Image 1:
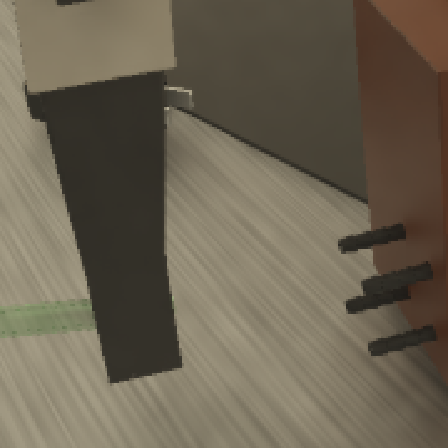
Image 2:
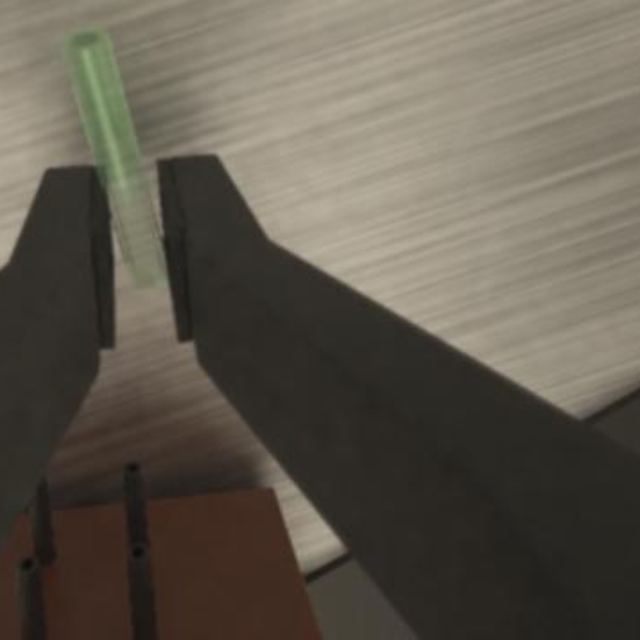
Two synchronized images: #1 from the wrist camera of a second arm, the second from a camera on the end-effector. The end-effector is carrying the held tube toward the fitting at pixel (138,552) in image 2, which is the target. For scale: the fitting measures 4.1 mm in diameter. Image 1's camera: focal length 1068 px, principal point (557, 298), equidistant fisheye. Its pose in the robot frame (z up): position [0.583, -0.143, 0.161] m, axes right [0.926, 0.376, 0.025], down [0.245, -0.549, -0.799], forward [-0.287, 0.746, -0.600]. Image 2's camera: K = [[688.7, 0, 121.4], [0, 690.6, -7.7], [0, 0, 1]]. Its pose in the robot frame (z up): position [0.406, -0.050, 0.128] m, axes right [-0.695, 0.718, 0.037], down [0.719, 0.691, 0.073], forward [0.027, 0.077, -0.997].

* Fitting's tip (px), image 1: (340, 246)
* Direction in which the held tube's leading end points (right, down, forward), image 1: [0.76, -0.08, 0.64]
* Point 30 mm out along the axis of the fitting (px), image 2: (122, 364)
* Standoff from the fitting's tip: 40 mm
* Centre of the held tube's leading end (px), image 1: (170, 306)

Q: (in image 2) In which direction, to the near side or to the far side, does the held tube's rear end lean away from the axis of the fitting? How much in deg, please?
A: Near side, 18°

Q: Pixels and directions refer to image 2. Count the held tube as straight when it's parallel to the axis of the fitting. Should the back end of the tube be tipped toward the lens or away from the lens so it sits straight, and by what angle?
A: Away from the lens, 18°

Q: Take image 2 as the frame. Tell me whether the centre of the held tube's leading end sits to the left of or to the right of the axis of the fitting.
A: Right
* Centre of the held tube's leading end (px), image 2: (149, 274)

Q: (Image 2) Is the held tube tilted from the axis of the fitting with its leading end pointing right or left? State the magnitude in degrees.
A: Right, 9°

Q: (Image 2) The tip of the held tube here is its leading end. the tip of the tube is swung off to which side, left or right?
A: right

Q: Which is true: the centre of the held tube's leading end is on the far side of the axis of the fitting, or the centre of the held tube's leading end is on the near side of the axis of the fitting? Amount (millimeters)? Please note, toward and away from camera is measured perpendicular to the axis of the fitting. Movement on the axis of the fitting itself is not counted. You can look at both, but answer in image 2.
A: Far side, 8 mm

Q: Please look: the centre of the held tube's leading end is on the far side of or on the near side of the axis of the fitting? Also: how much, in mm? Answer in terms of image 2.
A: Far side, 8 mm
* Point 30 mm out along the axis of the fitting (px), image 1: (209, 280)
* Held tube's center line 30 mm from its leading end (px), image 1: (41, 318)
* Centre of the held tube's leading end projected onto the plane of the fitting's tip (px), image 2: (168, 505)
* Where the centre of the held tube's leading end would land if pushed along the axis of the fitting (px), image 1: (336, 263)

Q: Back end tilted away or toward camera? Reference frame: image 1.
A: toward

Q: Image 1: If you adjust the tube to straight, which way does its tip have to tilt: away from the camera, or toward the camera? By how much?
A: Toward the camera, 18 degrees
